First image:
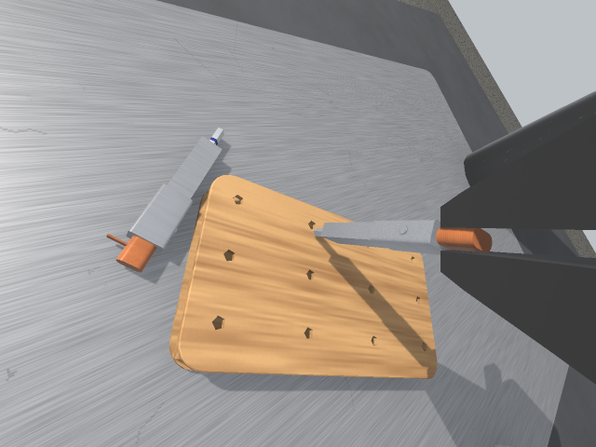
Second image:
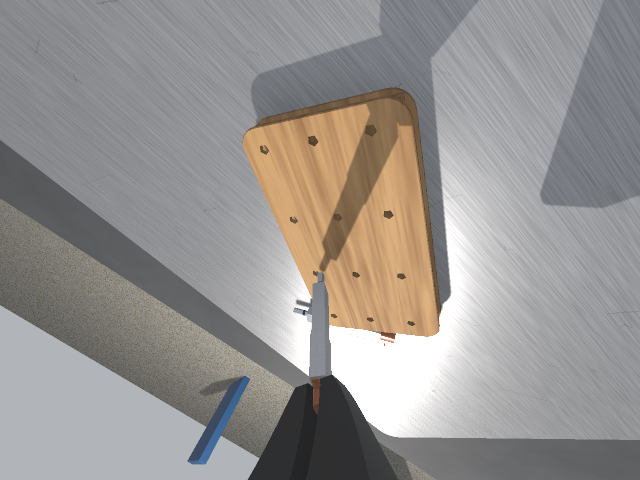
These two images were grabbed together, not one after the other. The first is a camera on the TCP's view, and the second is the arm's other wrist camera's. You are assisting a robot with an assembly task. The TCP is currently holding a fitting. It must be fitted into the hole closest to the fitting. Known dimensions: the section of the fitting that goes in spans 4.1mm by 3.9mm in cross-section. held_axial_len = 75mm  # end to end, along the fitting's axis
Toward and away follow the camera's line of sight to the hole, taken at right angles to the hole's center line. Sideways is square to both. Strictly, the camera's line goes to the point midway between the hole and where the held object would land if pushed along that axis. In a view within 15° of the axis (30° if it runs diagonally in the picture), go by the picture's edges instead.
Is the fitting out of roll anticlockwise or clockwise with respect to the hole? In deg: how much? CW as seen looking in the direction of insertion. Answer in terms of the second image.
Hard to tell from this view: probably between 18° clockwise and 16° anticlockwise. I'd look again from closer, or from another side.
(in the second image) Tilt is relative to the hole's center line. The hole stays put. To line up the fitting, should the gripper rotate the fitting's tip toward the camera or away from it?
Rotate the tip 12° toward the camera.
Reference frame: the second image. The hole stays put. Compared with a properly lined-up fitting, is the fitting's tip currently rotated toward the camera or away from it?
The tip is rotated 12° away from the camera.
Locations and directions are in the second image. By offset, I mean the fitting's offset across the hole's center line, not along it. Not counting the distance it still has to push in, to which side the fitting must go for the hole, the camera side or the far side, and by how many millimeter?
To the far side, 3.4 mm.
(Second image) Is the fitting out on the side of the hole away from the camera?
No
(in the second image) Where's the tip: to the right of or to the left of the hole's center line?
Right
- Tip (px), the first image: [316, 232]
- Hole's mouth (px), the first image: [312, 225]
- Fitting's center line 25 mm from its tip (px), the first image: [351, 234]
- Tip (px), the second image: [320, 274]
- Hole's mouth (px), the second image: [316, 273]
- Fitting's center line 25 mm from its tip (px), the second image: [320, 307]
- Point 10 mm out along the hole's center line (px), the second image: [310, 286]
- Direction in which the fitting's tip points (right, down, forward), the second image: [0.00, -0.59, 0.81]
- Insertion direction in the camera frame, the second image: [0.34, -0.63, 0.70]
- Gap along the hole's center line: 1.9 mm
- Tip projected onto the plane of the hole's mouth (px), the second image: [321, 272]
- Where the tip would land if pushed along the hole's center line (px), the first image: [314, 233]
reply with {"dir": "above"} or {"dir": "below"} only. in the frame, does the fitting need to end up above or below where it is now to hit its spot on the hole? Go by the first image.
{"dir": "above"}
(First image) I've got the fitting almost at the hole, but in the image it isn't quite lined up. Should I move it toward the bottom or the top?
top
